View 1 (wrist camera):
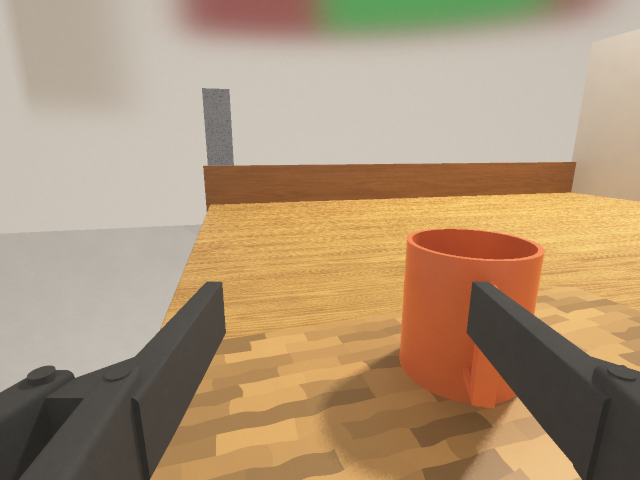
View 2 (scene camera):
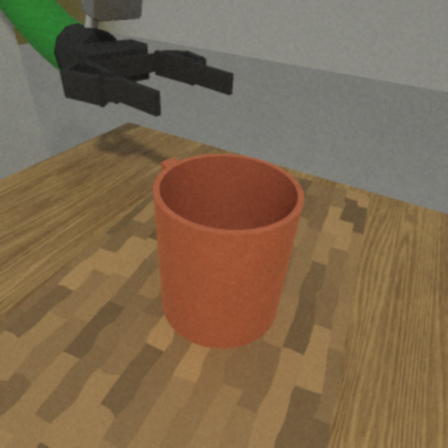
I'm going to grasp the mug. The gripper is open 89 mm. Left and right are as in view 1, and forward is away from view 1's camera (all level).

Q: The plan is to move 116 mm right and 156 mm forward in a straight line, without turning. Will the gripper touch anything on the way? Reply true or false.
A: true
